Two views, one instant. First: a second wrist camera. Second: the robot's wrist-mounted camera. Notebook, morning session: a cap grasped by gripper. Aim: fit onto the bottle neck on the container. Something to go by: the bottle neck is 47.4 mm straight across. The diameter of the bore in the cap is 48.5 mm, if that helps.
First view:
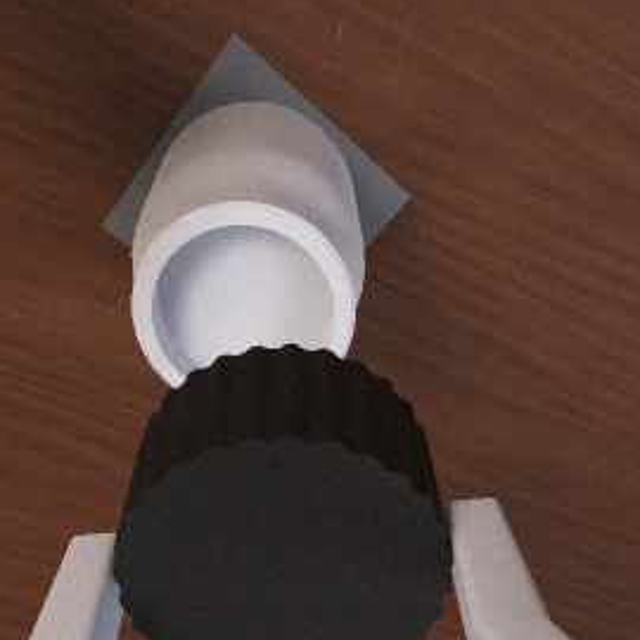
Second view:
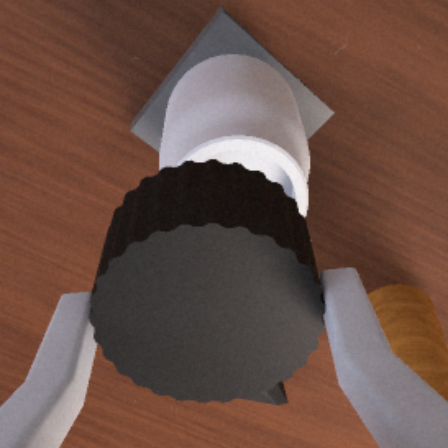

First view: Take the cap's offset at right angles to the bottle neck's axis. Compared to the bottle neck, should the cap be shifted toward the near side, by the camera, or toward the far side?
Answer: Toward the near side, 10.4 mm.

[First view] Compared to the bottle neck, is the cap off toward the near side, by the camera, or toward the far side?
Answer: Toward the far side, 10.4 mm.
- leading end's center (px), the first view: (284, 478)
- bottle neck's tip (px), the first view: (243, 318)
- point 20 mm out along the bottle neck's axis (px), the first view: (239, 361)
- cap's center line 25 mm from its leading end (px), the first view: (283, 569)
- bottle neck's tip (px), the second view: (236, 205)
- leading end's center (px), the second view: (208, 252)
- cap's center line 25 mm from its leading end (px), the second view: (207, 315)
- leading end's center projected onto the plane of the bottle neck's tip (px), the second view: (209, 174)
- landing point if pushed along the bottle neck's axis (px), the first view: (285, 365)

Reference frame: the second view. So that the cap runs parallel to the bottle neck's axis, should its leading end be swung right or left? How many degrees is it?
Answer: 0 degrees
